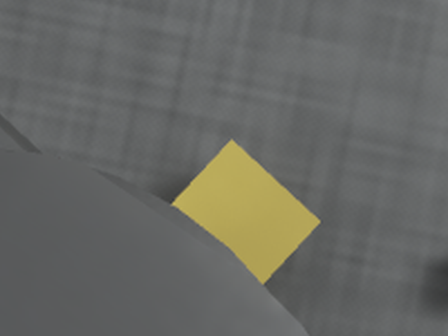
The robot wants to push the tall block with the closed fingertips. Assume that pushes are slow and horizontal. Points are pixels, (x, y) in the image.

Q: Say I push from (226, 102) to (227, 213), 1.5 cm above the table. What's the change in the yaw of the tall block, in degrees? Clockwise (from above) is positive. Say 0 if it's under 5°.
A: 0

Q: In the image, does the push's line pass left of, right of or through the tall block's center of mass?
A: Through it

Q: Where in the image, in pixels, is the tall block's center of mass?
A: (230, 229)

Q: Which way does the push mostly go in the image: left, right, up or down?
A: down
